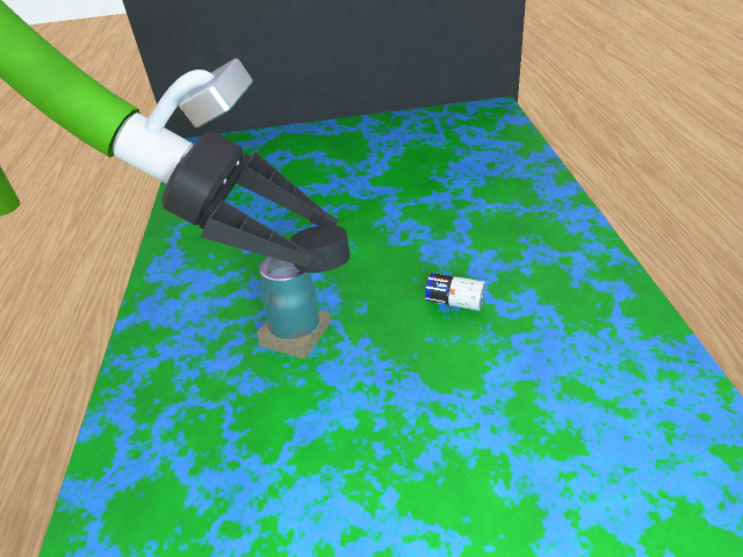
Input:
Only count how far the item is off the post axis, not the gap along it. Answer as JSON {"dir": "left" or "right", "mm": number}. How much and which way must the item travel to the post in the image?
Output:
{"dir": "left", "mm": 38}
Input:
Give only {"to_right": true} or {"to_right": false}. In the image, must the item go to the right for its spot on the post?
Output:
{"to_right": false}
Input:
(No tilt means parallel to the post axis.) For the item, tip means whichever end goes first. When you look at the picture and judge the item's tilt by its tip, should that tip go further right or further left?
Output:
The tip should go further left.
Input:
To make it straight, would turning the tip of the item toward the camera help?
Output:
No
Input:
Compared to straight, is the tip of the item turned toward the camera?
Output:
Yes
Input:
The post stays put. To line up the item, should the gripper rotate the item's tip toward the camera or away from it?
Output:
Rotate the tip 9° away from the camera.
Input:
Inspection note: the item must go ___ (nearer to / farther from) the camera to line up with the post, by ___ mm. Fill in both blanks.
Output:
Farther from, 14 mm
